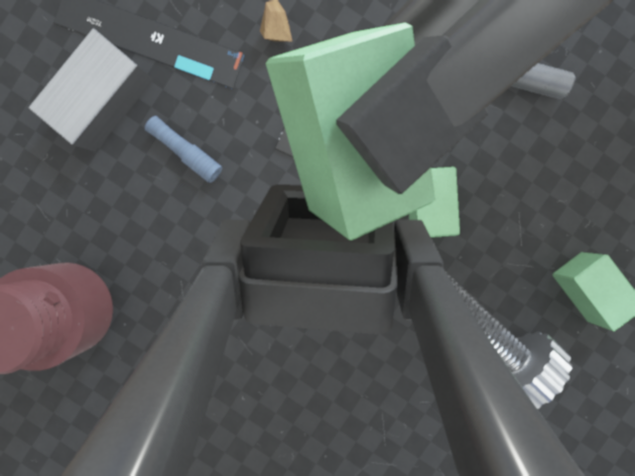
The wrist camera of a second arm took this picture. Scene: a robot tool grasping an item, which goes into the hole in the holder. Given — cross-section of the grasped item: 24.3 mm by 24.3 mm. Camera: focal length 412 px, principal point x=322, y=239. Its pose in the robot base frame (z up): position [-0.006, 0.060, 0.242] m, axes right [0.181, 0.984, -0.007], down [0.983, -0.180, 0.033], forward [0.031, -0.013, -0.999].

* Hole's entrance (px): x=323, y=213
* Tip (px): x=368, y=208
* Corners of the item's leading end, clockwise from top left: x=314, y=212, x=382, y=183, x=430, y=203, x=351, y=240
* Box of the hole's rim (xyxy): [267, 192, 370, 240]
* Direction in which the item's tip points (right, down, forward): [0.25, 0.85, 0.46]
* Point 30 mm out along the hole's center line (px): x=323, y=102
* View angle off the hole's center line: 63 degrees
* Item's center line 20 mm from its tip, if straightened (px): x=373, y=132
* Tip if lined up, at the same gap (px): x=323, y=200
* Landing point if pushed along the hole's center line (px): x=368, y=221
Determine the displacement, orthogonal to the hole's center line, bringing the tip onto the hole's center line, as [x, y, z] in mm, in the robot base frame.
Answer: [-4.3, -11.3, -4.0]
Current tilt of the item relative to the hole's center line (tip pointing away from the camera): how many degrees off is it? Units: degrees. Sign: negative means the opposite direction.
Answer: -2
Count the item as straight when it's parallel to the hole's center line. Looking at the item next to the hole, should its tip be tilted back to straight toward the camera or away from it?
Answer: Its tip should be tilted back away from the camera.
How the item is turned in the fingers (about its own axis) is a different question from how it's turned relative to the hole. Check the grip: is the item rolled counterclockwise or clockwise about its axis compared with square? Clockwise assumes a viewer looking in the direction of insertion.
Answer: Counterclockwise
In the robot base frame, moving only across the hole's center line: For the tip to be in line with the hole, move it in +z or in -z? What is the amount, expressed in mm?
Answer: 4 mm -z
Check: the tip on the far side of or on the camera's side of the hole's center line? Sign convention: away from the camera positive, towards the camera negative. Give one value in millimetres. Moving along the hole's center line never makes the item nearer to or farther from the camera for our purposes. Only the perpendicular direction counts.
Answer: -4
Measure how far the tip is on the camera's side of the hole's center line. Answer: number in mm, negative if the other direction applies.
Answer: 4
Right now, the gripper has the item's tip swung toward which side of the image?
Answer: Right
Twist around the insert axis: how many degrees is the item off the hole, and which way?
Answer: 32°, counterclockwise
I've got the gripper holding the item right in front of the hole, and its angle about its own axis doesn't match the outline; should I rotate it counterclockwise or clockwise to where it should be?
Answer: Rotate it 32° clockwise.
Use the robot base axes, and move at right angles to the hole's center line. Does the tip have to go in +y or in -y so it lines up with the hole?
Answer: -y
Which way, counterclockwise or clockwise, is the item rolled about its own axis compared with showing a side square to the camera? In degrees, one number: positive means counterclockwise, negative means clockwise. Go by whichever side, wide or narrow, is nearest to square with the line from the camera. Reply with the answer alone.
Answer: 25
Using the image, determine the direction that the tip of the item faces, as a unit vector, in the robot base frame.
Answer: [0.90, 0.08, -0.43]
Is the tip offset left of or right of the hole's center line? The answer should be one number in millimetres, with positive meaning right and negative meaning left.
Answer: 12
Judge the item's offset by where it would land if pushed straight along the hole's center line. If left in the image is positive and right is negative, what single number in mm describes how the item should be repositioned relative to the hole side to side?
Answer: +12 mm
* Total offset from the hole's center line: 13 mm
